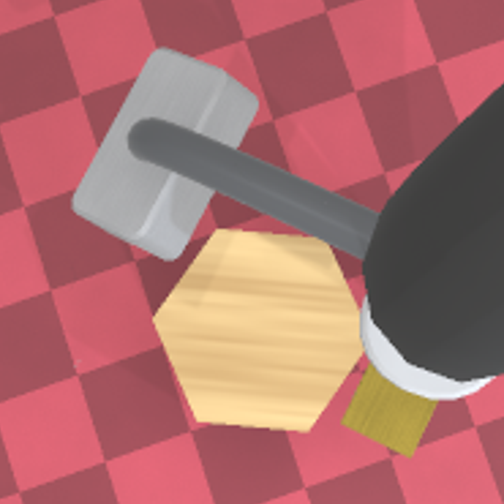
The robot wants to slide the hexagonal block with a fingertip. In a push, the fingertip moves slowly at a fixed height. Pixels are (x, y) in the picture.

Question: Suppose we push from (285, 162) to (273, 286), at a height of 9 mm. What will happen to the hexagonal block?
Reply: It slides along with almost no turn.
